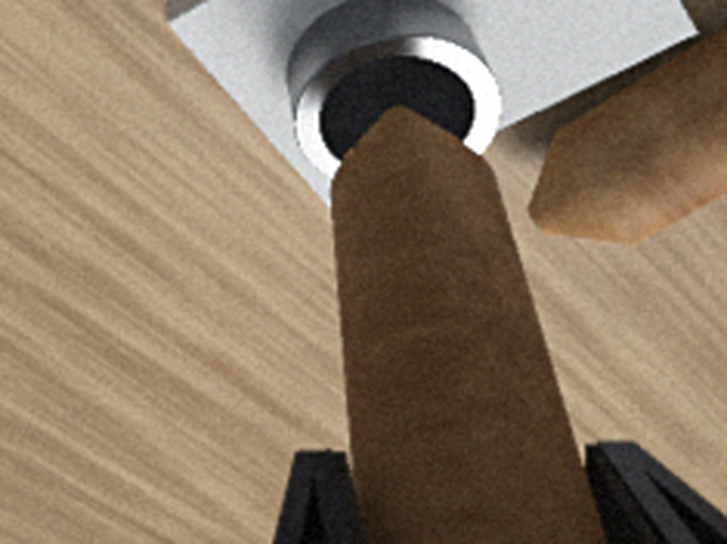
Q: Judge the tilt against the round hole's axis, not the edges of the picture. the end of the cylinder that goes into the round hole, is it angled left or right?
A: right
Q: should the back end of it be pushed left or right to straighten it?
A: right
